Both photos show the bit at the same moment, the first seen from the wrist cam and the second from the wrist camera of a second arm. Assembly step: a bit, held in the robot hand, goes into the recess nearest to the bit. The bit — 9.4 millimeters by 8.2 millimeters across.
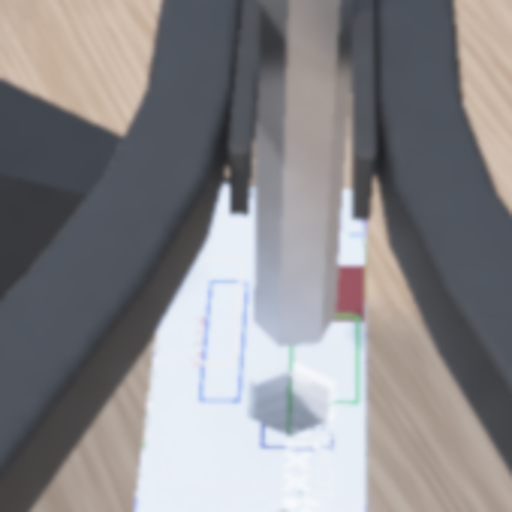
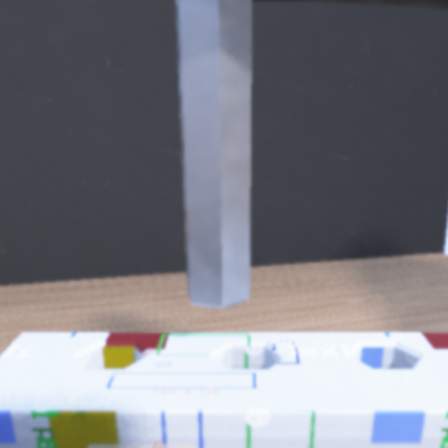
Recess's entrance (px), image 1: x=291, y=399
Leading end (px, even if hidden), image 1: x=294, y=322
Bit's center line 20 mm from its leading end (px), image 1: x=299, y=193
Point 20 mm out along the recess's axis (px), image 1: x=296, y=280
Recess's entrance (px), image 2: x=248, y=354
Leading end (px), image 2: x=217, y=298
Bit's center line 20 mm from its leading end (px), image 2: x=215, y=147
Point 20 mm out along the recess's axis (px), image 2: x=249, y=216
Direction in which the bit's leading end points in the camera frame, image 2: [0.00, 0.91, 0.42]
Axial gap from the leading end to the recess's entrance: 8.5 mm
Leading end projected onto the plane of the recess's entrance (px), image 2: x=218, y=354
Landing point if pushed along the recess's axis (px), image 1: x=292, y=370
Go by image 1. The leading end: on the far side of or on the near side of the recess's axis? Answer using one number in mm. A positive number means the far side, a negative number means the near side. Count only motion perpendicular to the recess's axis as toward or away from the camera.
4.4
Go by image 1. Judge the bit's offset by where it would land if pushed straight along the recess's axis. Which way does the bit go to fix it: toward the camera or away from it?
Toward the camera, 4.4 mm.
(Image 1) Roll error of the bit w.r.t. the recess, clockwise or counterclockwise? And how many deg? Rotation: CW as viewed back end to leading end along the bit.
20 degrees clockwise
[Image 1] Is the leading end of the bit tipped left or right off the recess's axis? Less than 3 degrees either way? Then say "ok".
ok
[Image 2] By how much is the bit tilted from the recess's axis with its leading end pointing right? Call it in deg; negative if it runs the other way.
0
